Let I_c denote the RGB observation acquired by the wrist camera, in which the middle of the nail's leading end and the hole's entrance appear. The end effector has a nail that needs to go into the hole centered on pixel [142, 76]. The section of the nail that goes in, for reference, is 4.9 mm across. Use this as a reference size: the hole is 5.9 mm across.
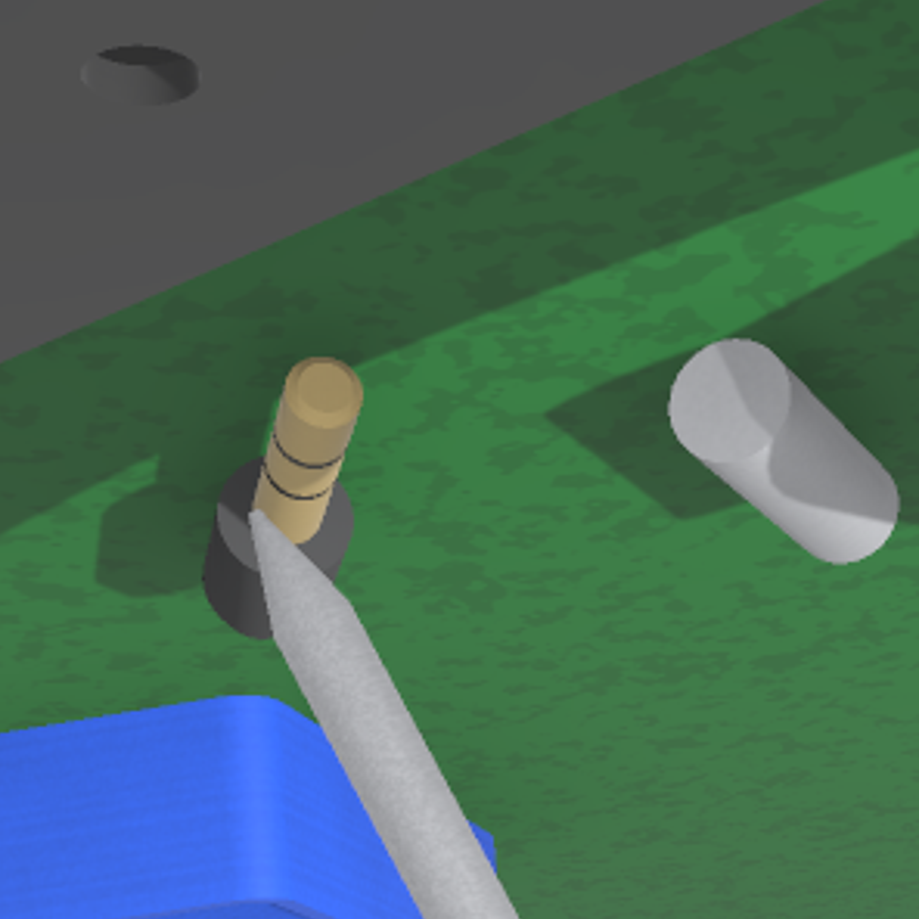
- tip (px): x=254, y=512
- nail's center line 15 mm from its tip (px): x=371, y=732
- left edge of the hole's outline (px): x=81, y=76
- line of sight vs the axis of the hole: 60°
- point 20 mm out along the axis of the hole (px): x=167, y=441
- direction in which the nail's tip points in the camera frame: [-0.48, -0.87, 0.07]
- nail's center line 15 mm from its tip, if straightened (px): x=272, y=755
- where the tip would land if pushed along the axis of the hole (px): x=236, y=279

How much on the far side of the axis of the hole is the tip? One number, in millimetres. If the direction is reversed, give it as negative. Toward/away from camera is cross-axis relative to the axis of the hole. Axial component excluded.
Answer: 23.6

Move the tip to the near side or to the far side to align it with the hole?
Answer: near side

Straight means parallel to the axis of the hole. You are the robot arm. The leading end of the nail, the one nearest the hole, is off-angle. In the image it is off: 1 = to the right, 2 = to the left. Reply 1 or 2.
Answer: 2

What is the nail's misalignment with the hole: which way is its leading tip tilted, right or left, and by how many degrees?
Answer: Left, 23 degrees

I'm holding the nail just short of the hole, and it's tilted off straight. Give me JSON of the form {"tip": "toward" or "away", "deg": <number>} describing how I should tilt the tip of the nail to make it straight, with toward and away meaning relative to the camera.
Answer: {"tip": "away", "deg": 2}

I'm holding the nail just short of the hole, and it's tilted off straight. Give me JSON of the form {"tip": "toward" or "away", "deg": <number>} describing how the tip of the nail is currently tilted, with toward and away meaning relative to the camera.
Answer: {"tip": "toward", "deg": 2}
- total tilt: 23°
